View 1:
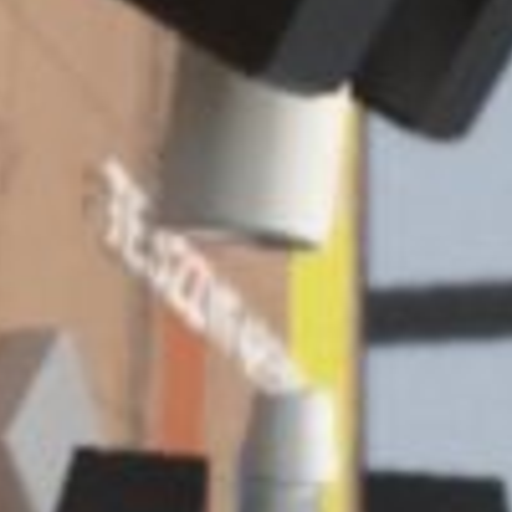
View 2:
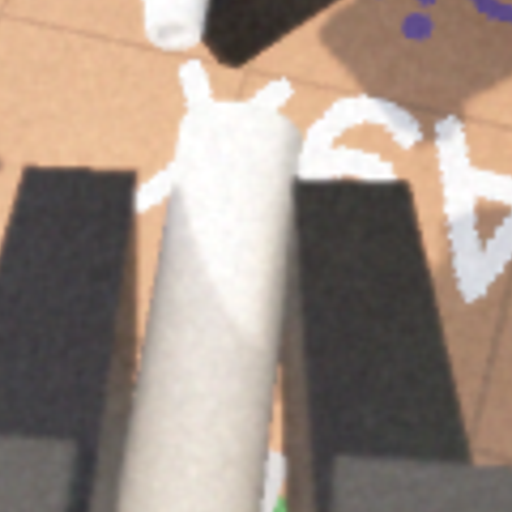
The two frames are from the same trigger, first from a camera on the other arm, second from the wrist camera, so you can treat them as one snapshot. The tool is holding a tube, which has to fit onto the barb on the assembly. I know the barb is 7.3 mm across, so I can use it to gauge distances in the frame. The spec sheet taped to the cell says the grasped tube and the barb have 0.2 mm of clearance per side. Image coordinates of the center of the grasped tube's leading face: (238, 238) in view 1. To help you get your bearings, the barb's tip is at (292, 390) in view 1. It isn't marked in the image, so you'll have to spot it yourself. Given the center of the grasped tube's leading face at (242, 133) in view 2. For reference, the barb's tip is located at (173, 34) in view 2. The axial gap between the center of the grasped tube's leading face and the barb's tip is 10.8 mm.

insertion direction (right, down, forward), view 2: [0.07, -0.84, 0.53]
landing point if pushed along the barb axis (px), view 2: (243, 44)
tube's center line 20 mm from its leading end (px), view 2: (214, 320)
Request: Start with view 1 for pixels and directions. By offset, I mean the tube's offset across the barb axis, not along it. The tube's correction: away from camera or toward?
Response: Away from the camera.
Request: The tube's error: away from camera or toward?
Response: Toward the camera.
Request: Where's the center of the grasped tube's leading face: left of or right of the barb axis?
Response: left
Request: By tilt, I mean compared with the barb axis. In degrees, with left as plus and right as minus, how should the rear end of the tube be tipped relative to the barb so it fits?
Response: +4°
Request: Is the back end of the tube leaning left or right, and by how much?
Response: Right, 4°
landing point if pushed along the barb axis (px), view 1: (228, 392)
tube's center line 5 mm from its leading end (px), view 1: (248, 168)
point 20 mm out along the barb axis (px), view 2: (163, 206)
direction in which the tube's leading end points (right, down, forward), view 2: [0.18, -0.83, 0.54]
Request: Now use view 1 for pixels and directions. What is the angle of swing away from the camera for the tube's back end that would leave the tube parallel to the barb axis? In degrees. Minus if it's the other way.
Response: -5
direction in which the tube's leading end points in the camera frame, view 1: [-0.13, 0.99, -0.02]
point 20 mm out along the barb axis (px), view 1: (311, 119)
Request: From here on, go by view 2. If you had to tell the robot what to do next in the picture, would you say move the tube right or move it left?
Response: I'd say move it left.
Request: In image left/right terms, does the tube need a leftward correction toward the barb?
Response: Yes
